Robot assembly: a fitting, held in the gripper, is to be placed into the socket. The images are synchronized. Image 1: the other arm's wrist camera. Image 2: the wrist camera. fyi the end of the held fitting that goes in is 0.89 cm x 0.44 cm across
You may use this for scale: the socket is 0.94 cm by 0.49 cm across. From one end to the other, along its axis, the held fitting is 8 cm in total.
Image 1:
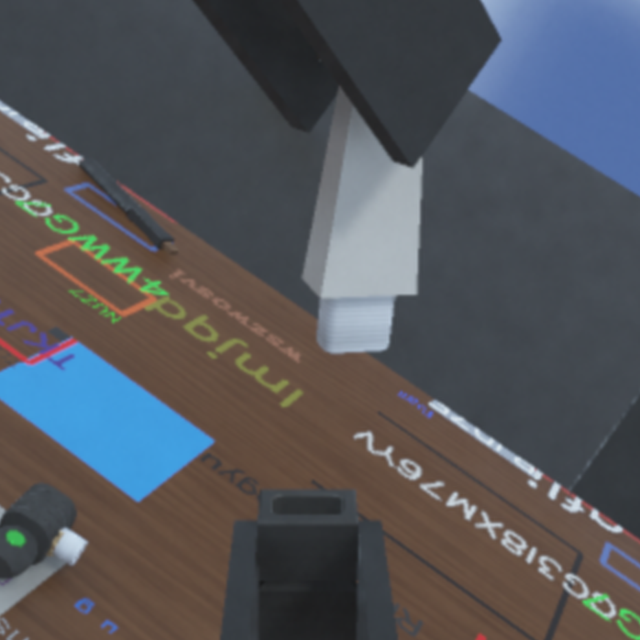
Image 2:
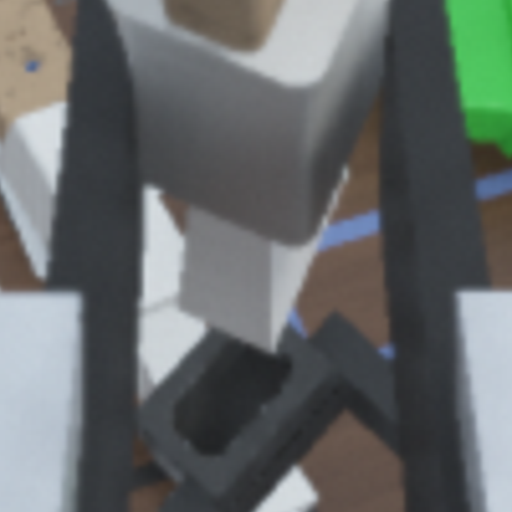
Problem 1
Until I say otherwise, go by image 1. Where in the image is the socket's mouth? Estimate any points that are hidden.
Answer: (307, 504)

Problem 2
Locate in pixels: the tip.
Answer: (352, 344)

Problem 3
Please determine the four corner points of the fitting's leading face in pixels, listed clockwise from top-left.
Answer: (315, 340), (376, 336), (389, 349), (326, 353)

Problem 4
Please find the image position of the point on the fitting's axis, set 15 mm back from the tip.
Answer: (365, 232)

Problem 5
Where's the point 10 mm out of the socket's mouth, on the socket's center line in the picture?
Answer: (307, 437)

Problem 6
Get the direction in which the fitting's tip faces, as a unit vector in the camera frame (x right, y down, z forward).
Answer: [-0.10, 0.94, 0.33]

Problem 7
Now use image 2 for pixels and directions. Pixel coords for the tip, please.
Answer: (263, 272)

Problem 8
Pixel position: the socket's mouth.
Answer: (230, 391)

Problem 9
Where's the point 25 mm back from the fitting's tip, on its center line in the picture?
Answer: (262, 158)

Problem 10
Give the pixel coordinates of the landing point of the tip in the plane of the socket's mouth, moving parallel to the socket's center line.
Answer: (281, 332)

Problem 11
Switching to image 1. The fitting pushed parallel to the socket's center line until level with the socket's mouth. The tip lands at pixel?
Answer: (349, 503)

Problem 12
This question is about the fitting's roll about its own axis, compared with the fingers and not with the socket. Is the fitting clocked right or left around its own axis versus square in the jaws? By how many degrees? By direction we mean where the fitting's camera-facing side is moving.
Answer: 24.1° left

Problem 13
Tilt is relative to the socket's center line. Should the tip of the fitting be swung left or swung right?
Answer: It should be swung right.

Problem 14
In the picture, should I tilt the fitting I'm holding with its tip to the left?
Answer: No

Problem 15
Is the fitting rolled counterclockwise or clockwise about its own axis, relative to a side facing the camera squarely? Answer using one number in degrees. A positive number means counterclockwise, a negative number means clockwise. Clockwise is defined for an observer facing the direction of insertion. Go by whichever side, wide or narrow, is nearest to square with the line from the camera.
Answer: 24.5

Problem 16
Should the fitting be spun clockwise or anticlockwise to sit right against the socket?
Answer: clockwise

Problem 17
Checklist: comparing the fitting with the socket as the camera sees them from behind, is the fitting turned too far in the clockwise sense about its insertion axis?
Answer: No

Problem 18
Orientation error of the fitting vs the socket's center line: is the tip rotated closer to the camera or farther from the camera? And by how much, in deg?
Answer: 0.8° closer

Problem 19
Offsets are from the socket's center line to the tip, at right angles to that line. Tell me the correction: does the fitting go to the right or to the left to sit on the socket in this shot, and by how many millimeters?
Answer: To the left, 6 millimeters

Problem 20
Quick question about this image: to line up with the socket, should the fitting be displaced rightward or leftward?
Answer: It should be displaced leftward.
